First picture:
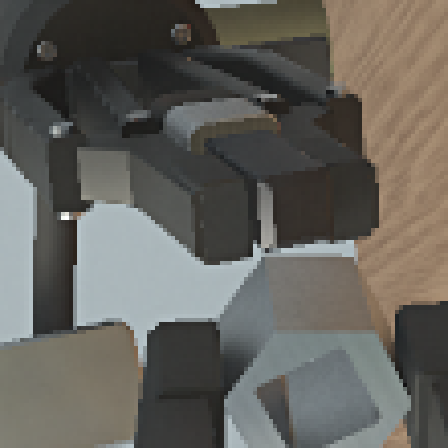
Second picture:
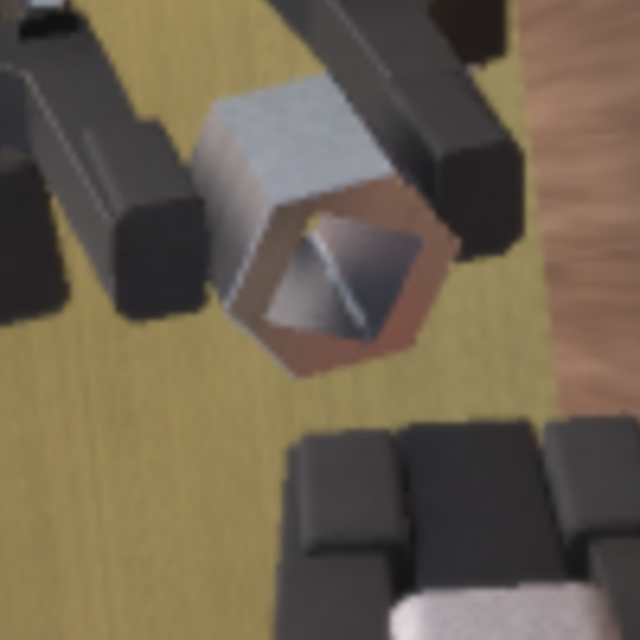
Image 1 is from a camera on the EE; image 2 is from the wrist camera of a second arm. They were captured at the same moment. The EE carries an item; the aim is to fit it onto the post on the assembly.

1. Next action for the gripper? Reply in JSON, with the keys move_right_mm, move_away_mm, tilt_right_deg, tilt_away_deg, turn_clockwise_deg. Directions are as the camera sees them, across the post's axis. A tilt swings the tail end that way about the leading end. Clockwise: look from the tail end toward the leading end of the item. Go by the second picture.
{"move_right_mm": 8.6, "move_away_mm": 9.2, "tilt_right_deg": 14, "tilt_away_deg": 10, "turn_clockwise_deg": 25}
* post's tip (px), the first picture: [299, 212]
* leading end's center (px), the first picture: [302, 322]
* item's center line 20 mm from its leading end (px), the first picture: [316, 396]
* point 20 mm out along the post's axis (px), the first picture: [347, 247]
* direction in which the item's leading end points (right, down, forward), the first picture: [0.06, -0.36, 0.93]
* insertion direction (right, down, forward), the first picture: [-0.19, -0.20, 0.96]
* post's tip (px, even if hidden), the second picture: [463, 471]
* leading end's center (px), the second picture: [345, 279]
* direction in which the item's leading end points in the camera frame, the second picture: [0.21, 0.46, -0.86]
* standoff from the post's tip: 25.4 mm
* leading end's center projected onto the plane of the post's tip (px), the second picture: [357, 399]
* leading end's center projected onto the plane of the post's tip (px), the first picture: [247, 270]
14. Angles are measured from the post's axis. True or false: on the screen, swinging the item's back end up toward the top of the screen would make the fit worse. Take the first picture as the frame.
False
